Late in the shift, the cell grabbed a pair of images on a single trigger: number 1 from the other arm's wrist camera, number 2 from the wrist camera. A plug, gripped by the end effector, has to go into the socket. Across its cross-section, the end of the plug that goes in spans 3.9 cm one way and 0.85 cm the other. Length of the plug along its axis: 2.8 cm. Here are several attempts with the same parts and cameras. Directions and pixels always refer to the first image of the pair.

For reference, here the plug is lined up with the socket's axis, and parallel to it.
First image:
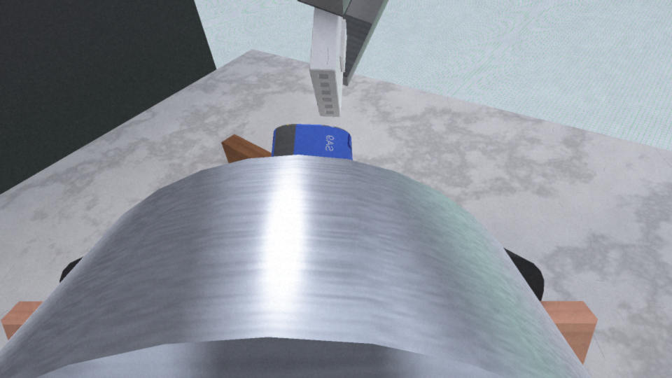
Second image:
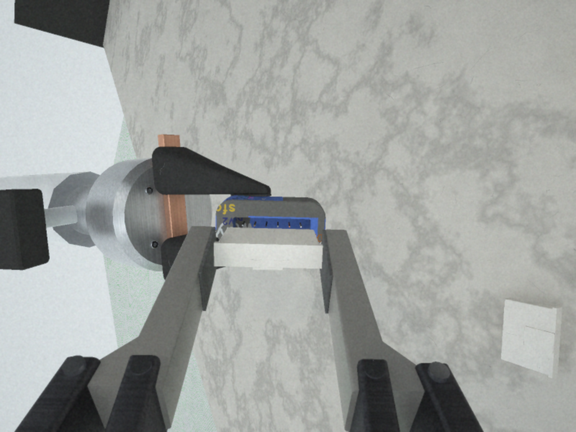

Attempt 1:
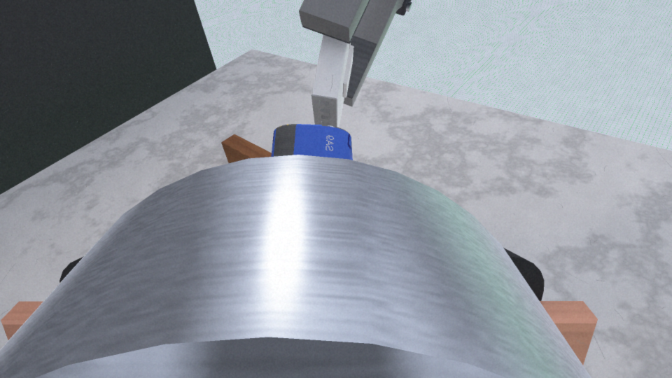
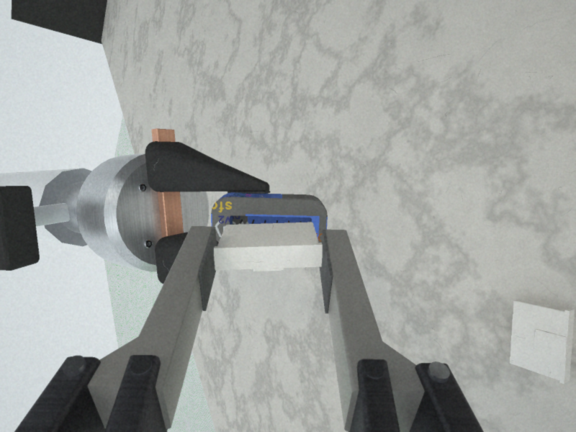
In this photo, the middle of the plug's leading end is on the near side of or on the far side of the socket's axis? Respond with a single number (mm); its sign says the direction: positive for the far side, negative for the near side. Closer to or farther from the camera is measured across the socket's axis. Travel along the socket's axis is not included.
0.0
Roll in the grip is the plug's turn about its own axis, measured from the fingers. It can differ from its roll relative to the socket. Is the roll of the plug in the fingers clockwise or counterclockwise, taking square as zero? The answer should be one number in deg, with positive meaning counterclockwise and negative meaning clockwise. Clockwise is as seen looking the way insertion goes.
3
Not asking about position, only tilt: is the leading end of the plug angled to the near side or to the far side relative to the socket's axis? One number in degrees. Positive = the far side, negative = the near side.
0
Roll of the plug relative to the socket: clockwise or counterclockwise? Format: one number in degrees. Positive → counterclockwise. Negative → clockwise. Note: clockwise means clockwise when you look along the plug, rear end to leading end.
3
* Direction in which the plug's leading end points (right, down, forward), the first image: [-0.17, 0.96, -0.23]
